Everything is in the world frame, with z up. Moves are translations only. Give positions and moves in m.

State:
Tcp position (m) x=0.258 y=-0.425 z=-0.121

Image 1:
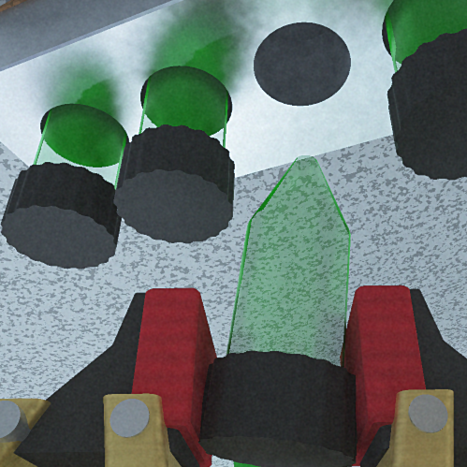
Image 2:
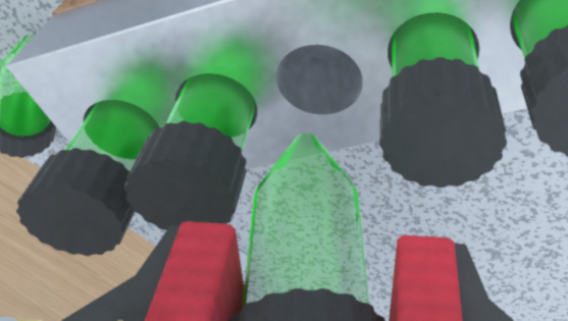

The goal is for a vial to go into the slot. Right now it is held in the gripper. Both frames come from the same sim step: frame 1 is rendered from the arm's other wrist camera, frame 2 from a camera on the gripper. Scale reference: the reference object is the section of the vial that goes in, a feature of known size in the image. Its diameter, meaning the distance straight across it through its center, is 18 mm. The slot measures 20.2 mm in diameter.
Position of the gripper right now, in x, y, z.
x=0.258 y=-0.425 z=-0.121
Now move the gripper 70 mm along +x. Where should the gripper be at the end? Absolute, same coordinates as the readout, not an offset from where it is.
x=0.328 y=-0.425 z=-0.121
